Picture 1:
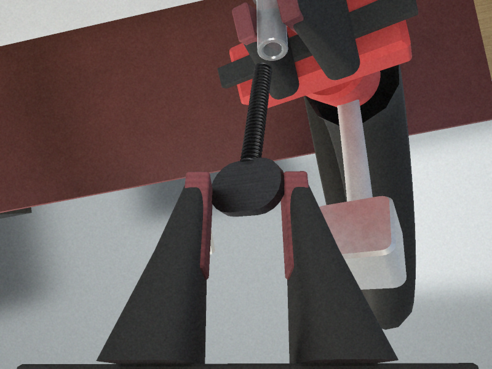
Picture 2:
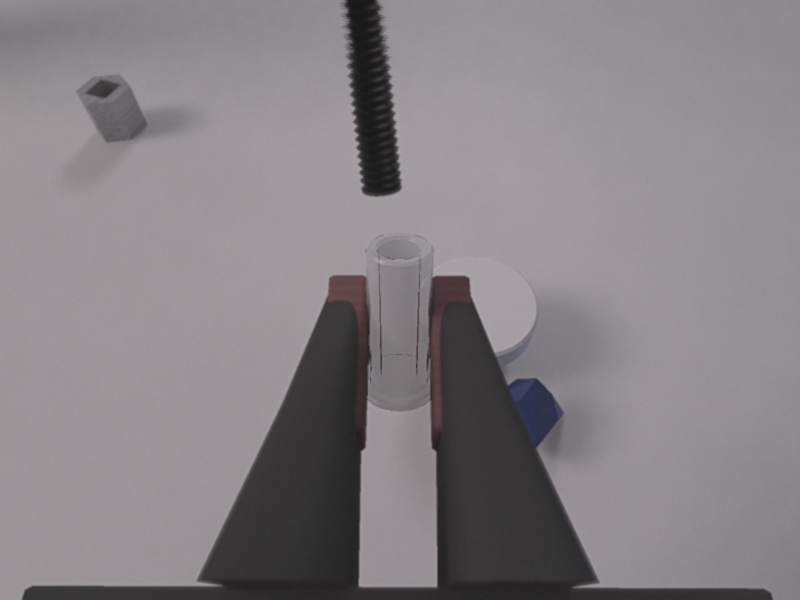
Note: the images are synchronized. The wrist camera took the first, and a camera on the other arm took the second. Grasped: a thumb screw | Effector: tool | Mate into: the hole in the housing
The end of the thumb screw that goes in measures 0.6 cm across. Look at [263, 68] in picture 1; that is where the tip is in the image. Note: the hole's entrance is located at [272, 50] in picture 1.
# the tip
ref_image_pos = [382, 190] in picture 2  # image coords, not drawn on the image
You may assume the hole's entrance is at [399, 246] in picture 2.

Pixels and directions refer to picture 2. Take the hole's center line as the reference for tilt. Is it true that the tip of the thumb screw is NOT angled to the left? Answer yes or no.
yes

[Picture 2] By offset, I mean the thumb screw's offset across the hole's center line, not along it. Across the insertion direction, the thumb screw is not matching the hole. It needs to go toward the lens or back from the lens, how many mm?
Toward the lens, 2.2 mm.

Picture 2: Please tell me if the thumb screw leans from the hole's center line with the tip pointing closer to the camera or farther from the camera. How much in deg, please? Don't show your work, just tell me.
5.5 degrees closer

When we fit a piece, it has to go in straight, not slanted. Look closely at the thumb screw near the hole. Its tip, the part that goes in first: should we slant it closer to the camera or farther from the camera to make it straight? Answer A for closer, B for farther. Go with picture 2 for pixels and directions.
B

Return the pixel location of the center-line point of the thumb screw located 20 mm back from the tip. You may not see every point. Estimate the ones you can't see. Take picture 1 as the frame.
[256, 120]

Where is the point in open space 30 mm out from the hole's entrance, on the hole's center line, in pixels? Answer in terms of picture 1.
[275, 129]

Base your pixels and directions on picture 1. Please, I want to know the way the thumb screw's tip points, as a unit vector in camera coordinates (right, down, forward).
[0.12, -0.90, 0.41]

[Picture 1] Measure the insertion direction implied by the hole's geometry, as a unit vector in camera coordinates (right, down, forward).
[0.00, -0.92, 0.38]

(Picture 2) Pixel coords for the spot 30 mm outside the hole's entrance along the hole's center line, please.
[400, 22]

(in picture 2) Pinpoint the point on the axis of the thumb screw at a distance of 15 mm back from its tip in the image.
[370, 79]

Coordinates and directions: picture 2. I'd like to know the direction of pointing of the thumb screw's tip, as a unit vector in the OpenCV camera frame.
[0.09, 0.88, 0.47]

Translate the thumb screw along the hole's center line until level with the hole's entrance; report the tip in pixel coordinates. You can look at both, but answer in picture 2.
[382, 240]

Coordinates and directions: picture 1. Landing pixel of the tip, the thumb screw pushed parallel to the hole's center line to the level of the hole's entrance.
[262, 49]
